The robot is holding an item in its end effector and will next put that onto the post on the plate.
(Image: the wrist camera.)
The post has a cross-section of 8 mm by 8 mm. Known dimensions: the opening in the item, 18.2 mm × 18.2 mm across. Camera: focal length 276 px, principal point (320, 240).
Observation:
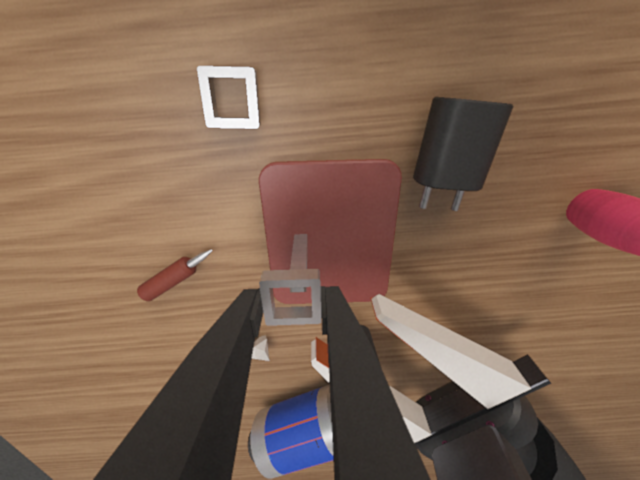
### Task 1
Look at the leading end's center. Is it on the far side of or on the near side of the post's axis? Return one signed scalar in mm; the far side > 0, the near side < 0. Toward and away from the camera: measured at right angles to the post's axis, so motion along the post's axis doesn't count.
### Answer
0.7
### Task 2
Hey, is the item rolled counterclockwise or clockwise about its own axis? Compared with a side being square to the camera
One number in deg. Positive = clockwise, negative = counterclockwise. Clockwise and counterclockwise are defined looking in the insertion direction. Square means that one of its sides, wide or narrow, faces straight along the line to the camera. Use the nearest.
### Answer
-8
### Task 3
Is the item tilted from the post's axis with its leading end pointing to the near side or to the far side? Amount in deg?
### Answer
0°
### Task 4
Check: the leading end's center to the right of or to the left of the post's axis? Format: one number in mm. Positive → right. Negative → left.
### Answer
-2.2
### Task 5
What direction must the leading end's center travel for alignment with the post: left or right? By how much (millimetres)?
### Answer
Right, 2.2 mm
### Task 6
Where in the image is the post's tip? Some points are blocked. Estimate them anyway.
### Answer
(297, 287)
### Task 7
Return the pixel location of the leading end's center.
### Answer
(292, 292)
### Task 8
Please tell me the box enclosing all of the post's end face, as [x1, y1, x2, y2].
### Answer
[291, 282, 303, 292]
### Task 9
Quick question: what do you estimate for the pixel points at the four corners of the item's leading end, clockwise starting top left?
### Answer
(261, 270), (319, 268), (320, 311), (268, 313)
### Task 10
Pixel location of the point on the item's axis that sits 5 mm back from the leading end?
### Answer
(292, 299)
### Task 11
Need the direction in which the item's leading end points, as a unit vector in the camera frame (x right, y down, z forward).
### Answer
[-0.03, -0.48, 0.88]
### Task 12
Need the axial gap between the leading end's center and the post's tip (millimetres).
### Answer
2.9 mm
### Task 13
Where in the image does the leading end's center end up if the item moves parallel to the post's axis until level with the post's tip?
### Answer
(293, 288)
